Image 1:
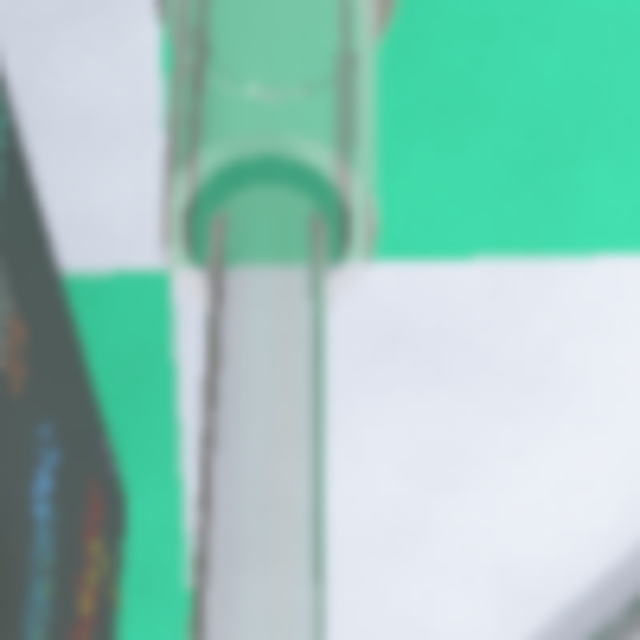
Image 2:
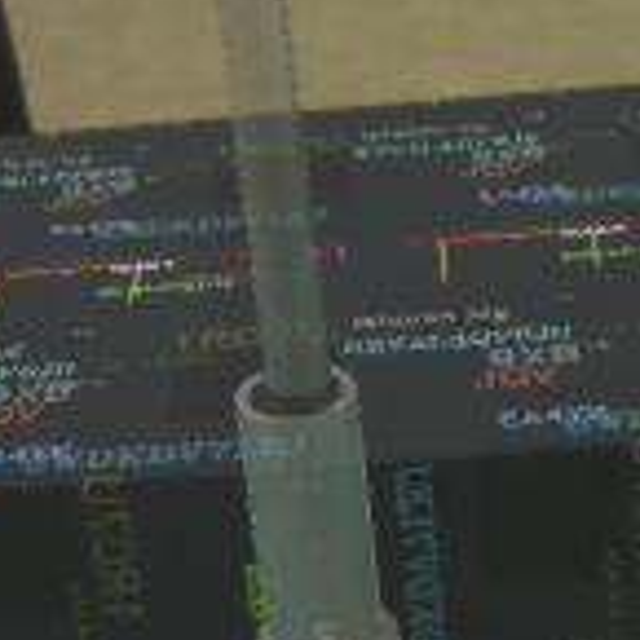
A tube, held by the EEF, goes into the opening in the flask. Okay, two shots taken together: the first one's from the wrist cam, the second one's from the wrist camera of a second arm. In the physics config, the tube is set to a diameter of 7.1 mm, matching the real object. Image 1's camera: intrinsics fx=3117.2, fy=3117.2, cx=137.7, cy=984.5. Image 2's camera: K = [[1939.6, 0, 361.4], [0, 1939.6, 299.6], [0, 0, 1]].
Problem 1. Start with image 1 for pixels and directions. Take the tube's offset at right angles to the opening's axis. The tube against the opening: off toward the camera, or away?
toward the camera
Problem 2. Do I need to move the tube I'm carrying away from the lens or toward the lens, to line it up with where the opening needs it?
I need to move it away from the lens.
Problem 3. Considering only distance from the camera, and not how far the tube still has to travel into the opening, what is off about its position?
It is too close to the camera
